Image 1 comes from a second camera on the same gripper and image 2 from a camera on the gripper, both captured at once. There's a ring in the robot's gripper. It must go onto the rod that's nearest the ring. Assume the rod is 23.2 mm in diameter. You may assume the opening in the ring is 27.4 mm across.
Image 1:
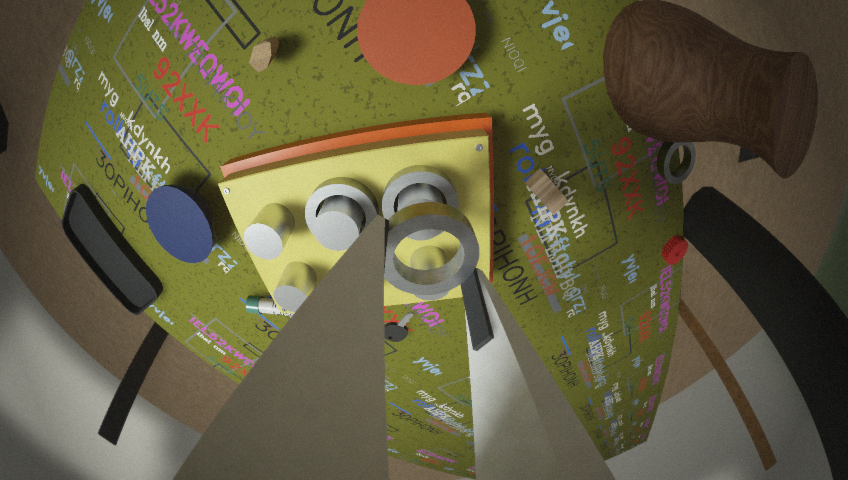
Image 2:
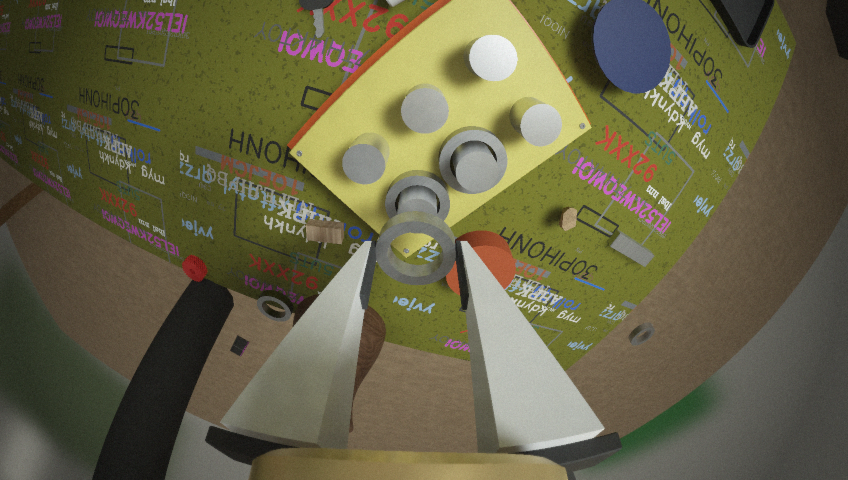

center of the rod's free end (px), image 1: [421, 220]
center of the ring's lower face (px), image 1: [426, 244]
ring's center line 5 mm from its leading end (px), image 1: [428, 251]
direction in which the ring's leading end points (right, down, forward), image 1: [-0.08, -0.58, 0.81]
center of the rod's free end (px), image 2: [417, 216]
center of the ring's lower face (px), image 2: [416, 244]
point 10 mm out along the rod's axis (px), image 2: [416, 226]
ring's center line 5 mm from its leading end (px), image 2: [415, 250]
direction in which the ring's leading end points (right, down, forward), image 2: [0.05, -0.58, 0.82]
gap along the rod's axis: 23.1 mm
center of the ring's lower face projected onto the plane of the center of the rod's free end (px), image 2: [417, 220]
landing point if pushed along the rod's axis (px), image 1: [424, 216]
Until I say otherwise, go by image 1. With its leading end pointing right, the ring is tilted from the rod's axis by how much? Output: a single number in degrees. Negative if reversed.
-2
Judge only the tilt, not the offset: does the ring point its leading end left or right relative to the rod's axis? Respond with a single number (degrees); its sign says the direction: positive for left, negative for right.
2
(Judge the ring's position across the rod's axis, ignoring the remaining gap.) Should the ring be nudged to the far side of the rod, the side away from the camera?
Yes
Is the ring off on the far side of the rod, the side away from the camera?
No
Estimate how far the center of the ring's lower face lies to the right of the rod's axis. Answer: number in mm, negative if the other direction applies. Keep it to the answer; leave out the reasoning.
1.5
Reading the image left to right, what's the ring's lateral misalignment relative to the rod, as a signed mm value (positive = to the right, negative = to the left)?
+1.5 mm
